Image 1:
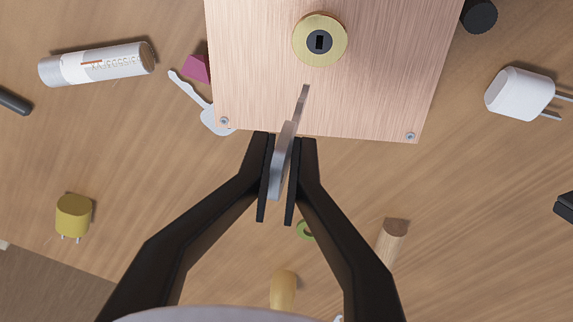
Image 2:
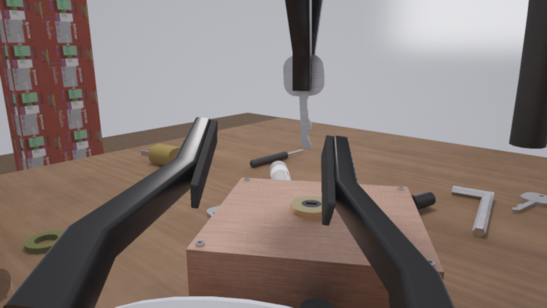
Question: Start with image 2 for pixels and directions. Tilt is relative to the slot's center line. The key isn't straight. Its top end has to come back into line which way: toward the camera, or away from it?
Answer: toward

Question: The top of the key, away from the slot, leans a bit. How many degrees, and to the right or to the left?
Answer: 4° to the left

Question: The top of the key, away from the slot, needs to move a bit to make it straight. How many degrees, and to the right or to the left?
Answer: 4° to the right

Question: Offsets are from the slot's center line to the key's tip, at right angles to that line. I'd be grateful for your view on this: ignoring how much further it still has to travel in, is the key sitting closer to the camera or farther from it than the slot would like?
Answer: farther

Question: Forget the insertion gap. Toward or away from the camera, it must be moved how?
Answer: Toward the camera

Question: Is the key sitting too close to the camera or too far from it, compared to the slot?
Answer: Too far

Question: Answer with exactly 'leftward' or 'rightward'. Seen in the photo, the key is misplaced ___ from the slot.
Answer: leftward
